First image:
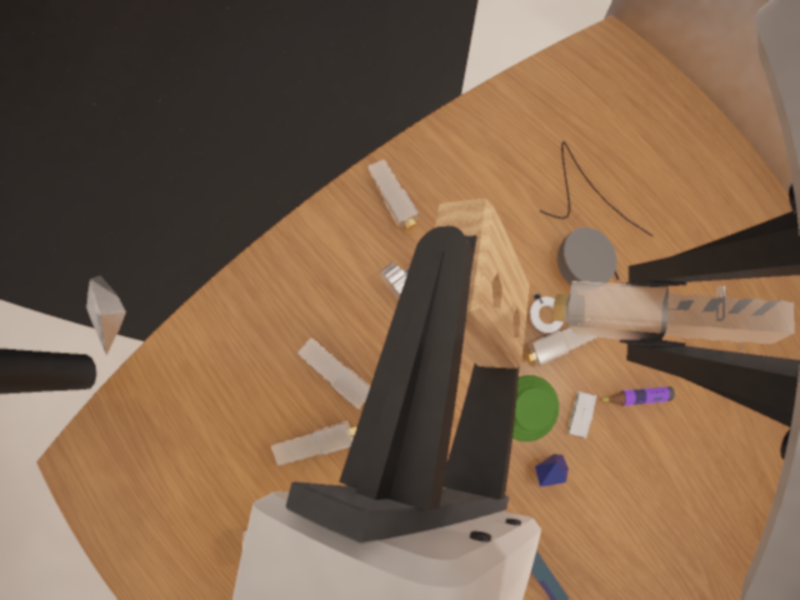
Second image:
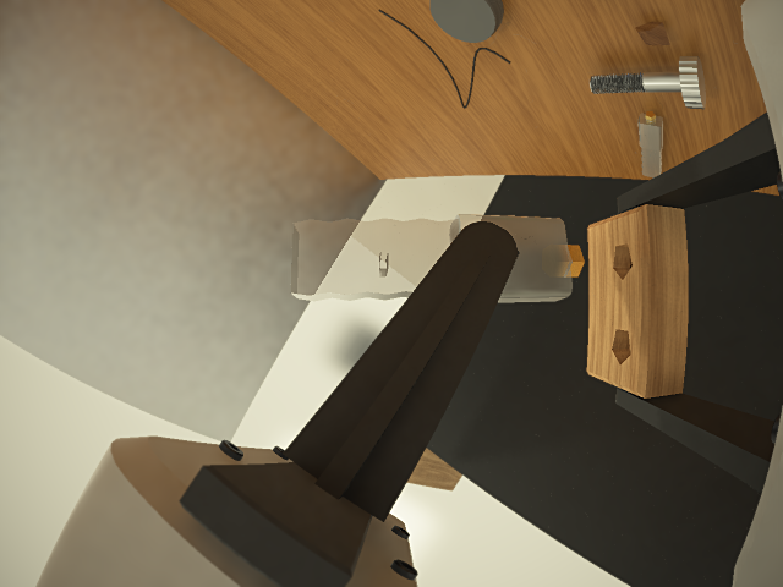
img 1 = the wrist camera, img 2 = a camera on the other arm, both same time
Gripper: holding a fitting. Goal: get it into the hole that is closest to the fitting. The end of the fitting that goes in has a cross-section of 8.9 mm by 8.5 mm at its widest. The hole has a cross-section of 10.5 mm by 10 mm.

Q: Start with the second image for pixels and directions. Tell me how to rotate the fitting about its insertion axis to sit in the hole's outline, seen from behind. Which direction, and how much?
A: Clockwise, 10 degrees
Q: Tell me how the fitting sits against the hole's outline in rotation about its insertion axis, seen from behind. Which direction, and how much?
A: Counterclockwise, 10 degrees
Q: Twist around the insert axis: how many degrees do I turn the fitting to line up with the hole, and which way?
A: 10°, clockwise
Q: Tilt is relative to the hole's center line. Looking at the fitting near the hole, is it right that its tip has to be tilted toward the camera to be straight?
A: Yes
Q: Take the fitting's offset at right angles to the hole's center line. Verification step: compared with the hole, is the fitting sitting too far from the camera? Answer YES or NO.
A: YES
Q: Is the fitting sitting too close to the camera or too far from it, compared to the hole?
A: Too far
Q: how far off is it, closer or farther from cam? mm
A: farther, 5.4 mm
